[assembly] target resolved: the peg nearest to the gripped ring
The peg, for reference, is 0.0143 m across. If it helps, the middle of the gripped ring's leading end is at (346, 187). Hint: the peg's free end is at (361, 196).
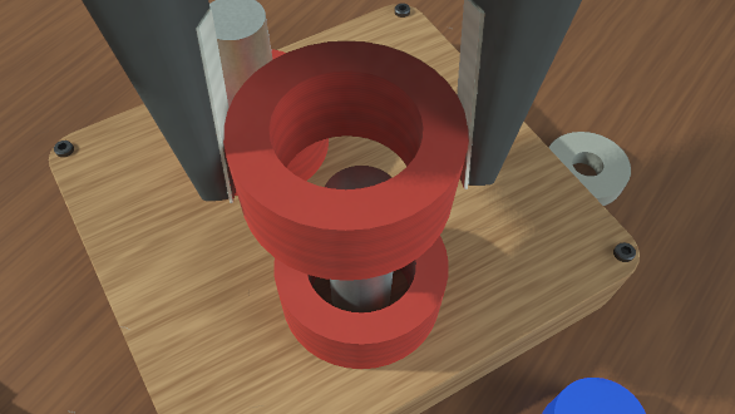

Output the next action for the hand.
It's lined up and straight, so slide it straight on.
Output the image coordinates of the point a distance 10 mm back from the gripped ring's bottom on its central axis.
(346, 150)
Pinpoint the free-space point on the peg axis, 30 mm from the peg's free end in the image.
(362, 59)
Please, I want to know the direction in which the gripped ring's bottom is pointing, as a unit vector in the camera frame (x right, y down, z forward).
[0.00, 0.42, 0.91]
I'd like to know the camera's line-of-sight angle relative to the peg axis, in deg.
37°
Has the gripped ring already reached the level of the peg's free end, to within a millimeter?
Yes
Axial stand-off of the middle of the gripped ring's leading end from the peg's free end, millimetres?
1.0 mm
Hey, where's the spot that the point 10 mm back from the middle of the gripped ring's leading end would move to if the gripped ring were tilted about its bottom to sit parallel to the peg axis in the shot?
(345, 149)
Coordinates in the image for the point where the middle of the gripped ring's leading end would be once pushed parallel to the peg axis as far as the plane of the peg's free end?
(346, 191)
